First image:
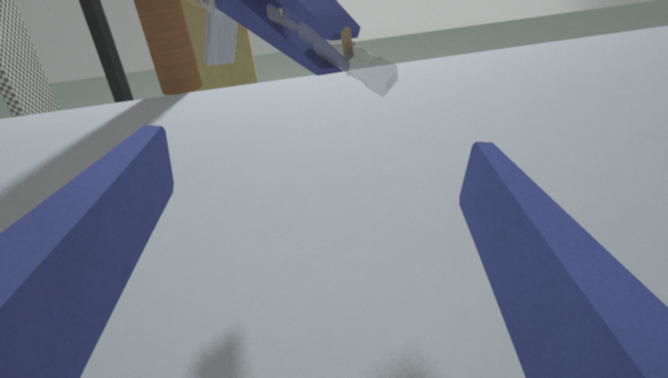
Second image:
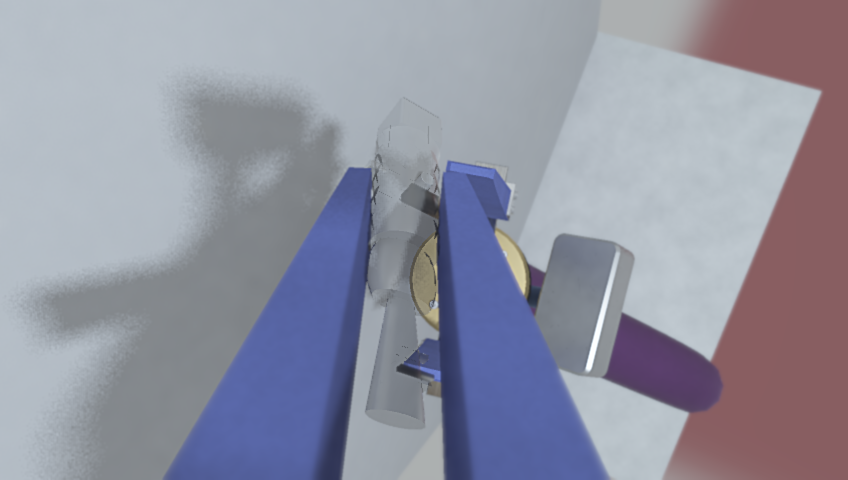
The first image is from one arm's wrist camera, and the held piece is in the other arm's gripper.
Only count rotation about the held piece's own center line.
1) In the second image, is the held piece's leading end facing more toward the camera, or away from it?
Away
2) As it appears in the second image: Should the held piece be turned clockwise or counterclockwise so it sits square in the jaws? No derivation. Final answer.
Counterclockwise
